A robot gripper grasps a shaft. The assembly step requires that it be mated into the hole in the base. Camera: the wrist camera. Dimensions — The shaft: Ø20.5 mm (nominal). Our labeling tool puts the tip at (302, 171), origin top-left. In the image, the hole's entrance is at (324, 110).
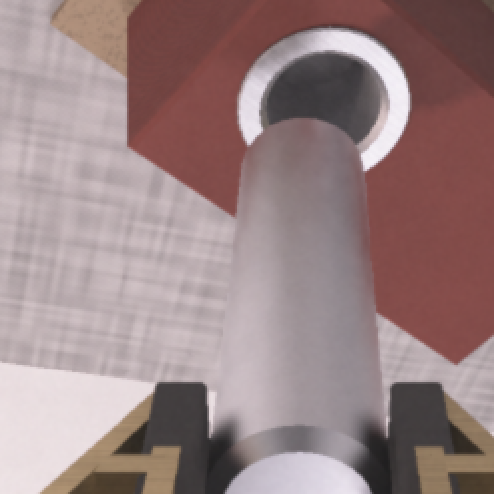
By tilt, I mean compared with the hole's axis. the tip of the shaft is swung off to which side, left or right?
right
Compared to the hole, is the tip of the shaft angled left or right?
Right.
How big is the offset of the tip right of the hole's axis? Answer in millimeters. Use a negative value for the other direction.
-5.8
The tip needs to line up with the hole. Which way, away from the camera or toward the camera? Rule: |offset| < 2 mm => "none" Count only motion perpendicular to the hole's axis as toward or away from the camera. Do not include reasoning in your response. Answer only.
away
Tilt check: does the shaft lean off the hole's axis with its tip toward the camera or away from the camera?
away
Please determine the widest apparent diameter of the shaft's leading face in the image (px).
98 px
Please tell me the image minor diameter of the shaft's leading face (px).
91 px
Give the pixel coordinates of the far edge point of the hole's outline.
(333, 159)
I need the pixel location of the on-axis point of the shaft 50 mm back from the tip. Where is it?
(300, 324)
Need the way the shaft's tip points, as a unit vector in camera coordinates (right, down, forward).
[0.00, -0.59, 0.81]
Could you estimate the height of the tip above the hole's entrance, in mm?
22.2 mm
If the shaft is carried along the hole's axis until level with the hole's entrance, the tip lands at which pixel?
(290, 101)
